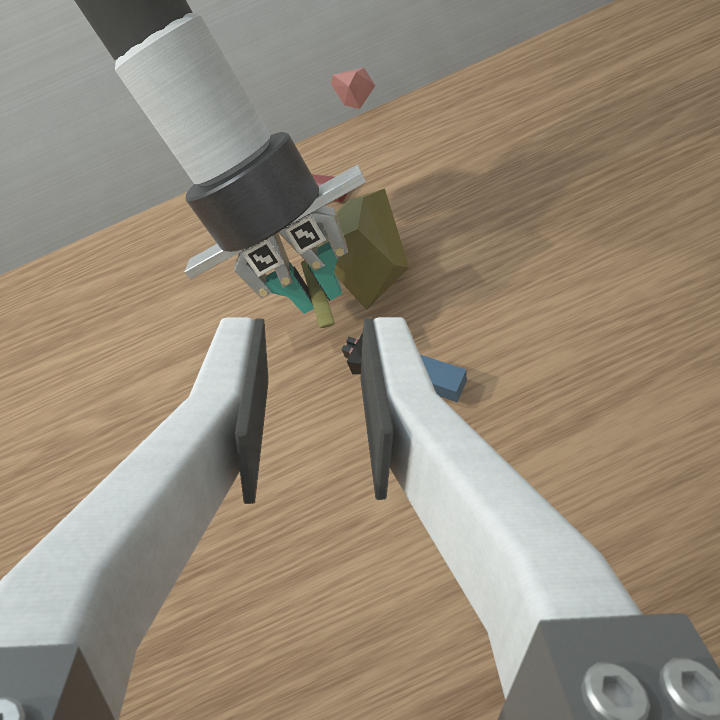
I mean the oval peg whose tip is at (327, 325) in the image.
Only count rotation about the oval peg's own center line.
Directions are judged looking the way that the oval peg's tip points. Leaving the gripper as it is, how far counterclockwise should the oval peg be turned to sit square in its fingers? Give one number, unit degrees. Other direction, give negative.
-17
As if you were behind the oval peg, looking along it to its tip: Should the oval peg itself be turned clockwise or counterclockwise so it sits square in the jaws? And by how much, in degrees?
Clockwise, 17°
